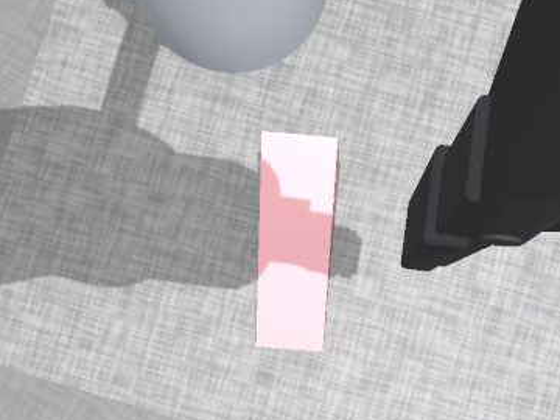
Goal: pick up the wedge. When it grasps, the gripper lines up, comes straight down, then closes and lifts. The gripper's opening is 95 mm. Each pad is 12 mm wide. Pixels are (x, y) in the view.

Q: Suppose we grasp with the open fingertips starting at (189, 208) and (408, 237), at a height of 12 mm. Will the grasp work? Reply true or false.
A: true
